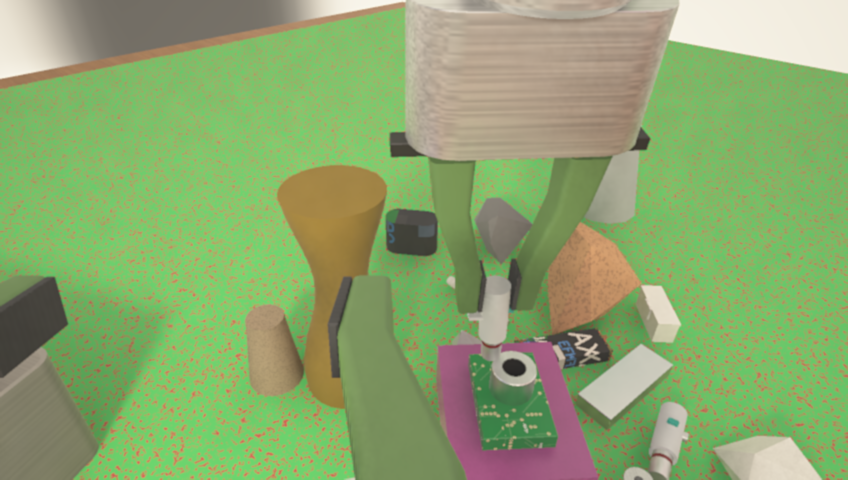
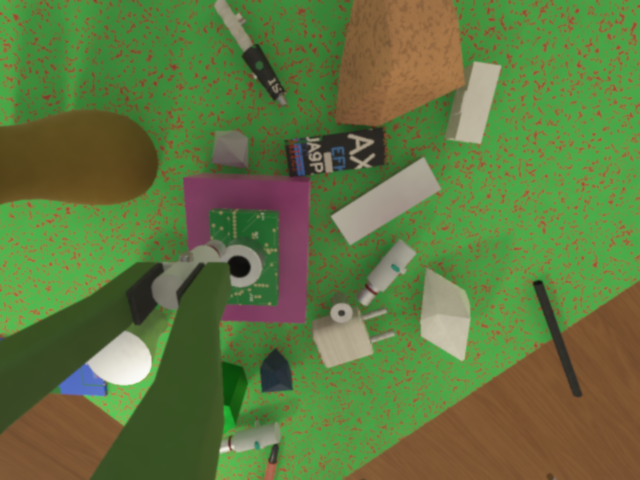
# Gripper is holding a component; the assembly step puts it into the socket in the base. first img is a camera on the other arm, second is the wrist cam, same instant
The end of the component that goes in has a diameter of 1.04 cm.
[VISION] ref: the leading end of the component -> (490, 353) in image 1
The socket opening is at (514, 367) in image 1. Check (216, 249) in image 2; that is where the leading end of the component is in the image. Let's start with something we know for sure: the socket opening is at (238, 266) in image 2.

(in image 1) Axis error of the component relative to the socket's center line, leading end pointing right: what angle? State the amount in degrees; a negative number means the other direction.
2

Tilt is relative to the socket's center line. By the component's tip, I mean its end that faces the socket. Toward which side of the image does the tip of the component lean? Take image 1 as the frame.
Right

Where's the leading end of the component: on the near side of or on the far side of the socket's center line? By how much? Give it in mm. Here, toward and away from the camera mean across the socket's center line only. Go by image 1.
Far side, 5.8 mm

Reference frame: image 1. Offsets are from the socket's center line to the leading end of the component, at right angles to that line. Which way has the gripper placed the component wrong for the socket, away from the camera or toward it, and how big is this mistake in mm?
Away from the camera, 5.8 mm.

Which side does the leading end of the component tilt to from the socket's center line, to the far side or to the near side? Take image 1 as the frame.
Far side

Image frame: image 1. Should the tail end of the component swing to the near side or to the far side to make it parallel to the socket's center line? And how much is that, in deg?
Far side, 2 deg
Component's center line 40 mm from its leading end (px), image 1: (495, 297)
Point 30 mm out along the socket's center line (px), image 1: (521, 325)
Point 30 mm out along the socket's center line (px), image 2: (221, 292)
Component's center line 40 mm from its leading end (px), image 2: (180, 282)
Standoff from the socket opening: 0.6 mm
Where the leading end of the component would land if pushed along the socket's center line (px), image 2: (216, 248)
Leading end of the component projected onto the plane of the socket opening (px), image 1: (490, 354)

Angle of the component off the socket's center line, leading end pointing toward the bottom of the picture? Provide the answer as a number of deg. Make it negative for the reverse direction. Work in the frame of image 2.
-1
